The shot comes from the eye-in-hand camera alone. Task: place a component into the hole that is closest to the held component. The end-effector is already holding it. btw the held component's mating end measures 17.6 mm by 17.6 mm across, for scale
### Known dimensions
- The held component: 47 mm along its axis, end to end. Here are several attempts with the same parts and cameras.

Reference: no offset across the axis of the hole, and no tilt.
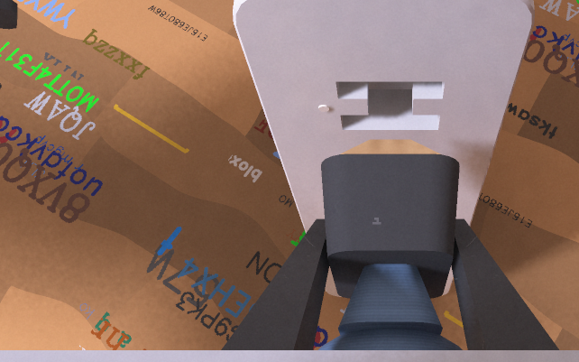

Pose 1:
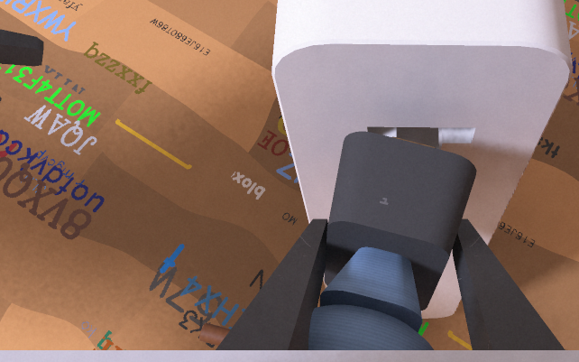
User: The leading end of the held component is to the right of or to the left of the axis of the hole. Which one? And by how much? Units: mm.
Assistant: Left, 1.3 mm
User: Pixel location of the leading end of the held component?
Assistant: [411, 152]

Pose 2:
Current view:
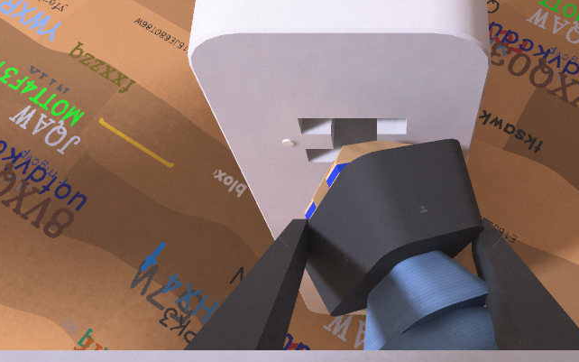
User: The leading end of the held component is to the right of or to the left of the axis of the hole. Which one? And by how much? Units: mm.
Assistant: 0.0 mm
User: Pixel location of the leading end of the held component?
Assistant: [354, 153]

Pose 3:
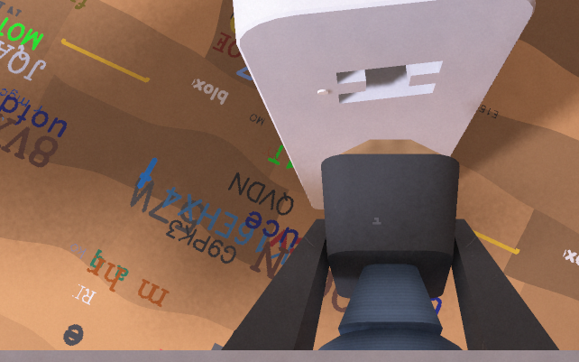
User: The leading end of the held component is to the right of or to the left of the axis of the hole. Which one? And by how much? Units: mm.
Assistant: Left, 1.2 mm
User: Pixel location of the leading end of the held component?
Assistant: [390, 148]

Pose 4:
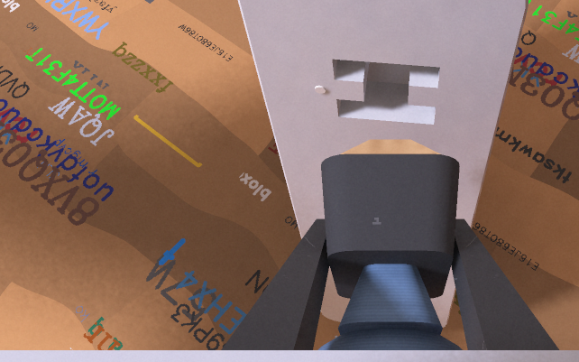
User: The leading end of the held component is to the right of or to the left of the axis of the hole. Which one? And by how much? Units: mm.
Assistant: Right, 1.9 mm
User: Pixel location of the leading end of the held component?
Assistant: [390, 148]
